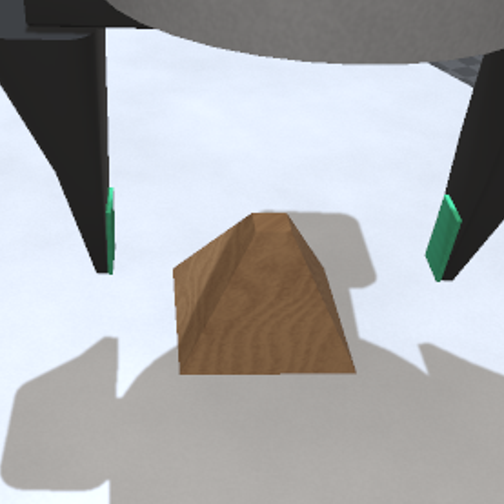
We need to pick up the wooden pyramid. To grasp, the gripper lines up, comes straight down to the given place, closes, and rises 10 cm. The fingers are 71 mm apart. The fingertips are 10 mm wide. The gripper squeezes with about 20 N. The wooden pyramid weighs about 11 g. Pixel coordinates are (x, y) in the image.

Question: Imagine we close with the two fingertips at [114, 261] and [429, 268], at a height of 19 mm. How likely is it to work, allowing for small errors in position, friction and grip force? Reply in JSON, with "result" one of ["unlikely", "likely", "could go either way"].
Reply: {"result": "could go either way"}
